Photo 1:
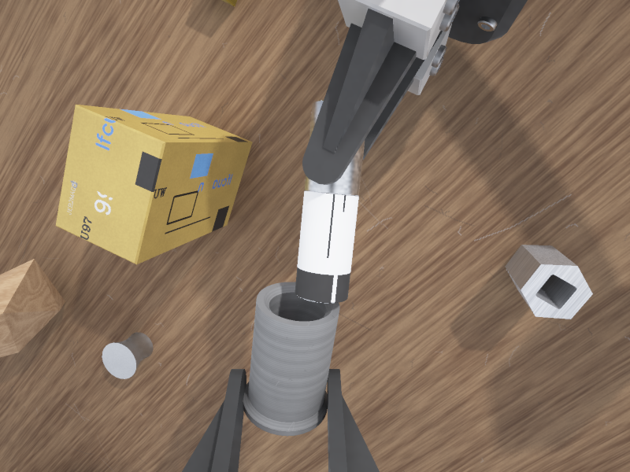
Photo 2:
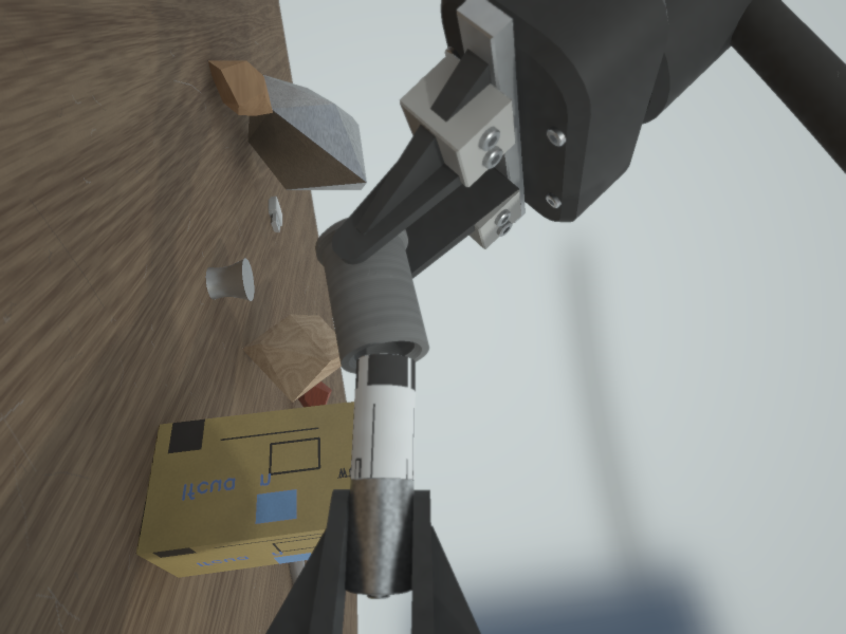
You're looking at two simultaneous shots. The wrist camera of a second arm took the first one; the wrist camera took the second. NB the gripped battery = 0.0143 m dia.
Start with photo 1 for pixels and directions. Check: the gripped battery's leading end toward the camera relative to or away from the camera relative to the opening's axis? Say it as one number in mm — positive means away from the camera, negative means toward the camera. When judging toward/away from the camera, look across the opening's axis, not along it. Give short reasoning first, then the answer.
Photo 1: tip at (321, 296), opening at (298, 301)
Photo 2: tip at (386, 360), opening at (385, 357)
Let g be the gap along the axis, d the offset away from photo 1's camera, and s the offset to the right in photo 1
s ≈ 5.9 mm
In photo 1 it looks 2.3 mm out along the axis: 0.86 g + 0.5 d - 0.02 s = 2.3
In photo 2 it looks -0.1 mm across the axis (right is positive): -0.98 d - 0.18 s = -0.1
Solving: g = 3.4 mm, d = -1.0 mm
Answer: -1.0

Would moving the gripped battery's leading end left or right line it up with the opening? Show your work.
Tip at (321, 296), opening at (298, 301)
Gap along the axis ≈ 3.3 mm
Pushed straight in, it lands at (319, 306)
Its miss has a component of 21.5 px right
Scale that way ≈ 3.66 px/mm
Offset = 21.5 / 3.66 = 5.9 mm
Answer: left

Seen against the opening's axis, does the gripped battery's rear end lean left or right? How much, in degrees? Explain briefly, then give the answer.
Tip at (321, 296)
20 mm back along its center line: (328, 222)
If it were straight, that would be at (331, 226)
The difference has a component of 3.4 px left
At about 3.89 px/mm, that's 3.4 / 3.89 = 0.9 mm
Its rear end leans asin(0.9 / 20) = 3° that way, so its tip points right
Answer: left, 3 degrees

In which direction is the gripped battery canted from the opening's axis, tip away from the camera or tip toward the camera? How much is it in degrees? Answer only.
toward, 14 degrees
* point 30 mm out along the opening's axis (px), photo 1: (312, 196)
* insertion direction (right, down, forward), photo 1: [-0.13, 0.93, 0.35]
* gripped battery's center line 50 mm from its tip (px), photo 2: (378, 590)
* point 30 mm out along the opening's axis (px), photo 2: (410, 475)
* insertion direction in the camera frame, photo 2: [-0.22, -0.88, 0.41]
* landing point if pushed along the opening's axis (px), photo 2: (383, 348)

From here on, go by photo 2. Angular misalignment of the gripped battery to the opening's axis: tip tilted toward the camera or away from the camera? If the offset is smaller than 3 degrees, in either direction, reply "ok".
toward

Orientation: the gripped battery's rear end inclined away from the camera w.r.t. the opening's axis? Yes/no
yes

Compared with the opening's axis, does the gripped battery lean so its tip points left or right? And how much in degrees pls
right, 13 degrees

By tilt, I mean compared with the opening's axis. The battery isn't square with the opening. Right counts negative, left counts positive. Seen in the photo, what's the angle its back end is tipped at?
13°
